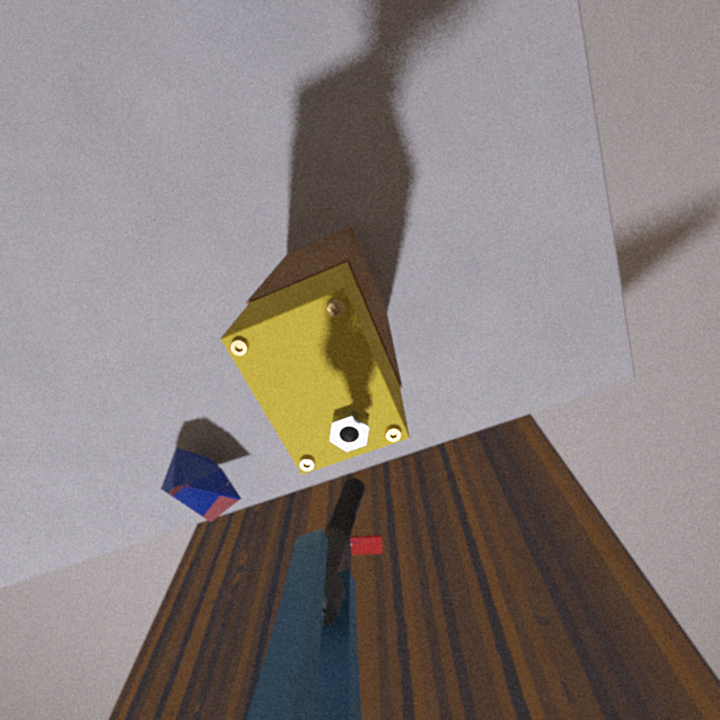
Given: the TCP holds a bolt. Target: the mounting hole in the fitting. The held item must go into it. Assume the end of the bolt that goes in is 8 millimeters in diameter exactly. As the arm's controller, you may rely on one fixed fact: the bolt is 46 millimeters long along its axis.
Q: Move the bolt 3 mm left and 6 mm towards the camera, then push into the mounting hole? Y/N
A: No. Swing the bolt's tail end 15.2 deg right and 3.8 deg towards the camera, pivoting on its leading end. Then make that move, and slide it straight in.
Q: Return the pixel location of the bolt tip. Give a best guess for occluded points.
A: (355, 485)
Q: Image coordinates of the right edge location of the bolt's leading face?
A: (366, 487)
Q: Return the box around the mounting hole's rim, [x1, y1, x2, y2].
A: [338, 425, 359, 443]
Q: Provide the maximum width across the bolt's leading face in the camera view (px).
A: 22 px
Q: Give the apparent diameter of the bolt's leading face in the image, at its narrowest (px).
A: 15 px
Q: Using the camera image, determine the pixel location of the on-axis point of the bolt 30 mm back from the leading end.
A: (328, 558)
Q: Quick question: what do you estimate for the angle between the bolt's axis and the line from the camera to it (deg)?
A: 46.9 deg
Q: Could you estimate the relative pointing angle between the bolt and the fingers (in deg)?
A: 15.7 deg
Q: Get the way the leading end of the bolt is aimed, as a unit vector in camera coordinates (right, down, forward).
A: [0.26, -0.45, 0.85]
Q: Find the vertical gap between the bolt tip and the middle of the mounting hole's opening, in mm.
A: 23 mm
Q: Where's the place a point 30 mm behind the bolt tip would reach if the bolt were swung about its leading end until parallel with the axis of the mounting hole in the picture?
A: (355, 557)
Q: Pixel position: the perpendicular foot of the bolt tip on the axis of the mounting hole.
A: (347, 472)
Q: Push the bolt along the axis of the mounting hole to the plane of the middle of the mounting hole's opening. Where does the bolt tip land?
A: (355, 446)
